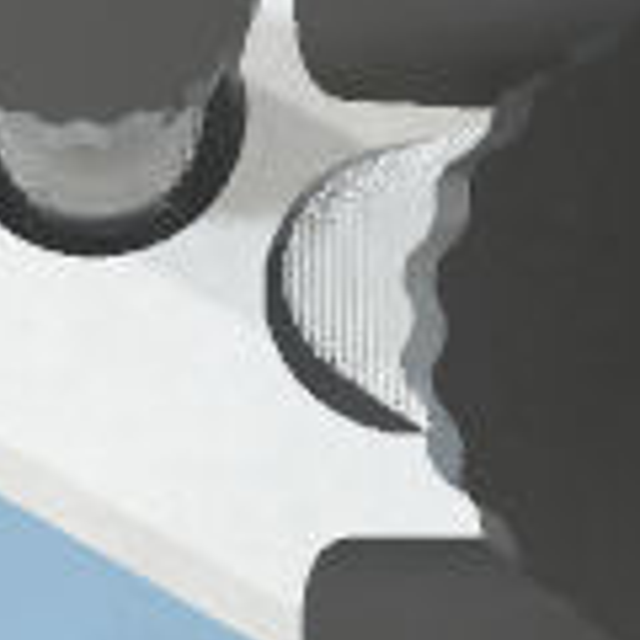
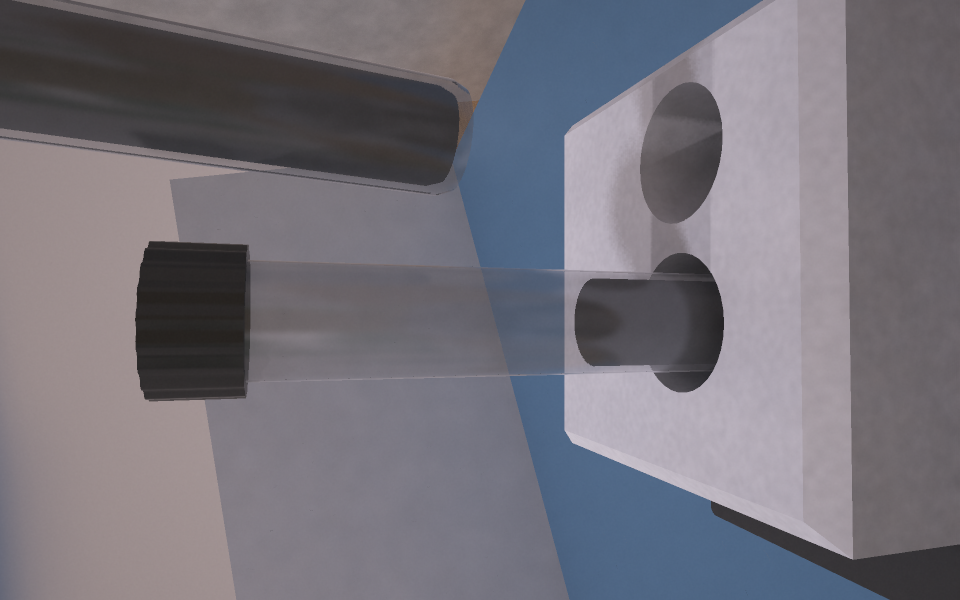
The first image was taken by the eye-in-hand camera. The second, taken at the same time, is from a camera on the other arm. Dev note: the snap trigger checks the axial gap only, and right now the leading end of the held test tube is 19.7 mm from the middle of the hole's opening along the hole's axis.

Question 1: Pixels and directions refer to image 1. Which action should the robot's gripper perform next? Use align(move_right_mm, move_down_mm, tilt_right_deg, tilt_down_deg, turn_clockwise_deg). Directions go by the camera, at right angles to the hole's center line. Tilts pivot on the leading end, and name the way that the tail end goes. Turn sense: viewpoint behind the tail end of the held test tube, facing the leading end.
align(1.7, -0.8, 0, -5, 0)
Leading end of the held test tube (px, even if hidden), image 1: [411, 272]
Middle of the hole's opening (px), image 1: [418, 288]
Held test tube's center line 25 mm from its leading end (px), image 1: [487, 283]
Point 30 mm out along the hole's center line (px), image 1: [498, 217]
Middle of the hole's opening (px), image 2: [677, 154]
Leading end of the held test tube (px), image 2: [454, 140]
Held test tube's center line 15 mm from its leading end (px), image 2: [229, 102]
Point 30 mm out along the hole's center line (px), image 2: [303, 117]
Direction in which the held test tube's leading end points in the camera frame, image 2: [0.92, 0.06, 0.38]
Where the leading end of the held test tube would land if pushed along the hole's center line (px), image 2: [689, 162]
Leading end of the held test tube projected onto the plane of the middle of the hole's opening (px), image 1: [371, 310]

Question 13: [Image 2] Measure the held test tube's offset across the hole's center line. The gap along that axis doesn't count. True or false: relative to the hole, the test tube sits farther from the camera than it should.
False

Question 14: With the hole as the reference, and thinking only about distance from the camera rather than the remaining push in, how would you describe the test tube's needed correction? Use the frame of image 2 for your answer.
Further from the camera
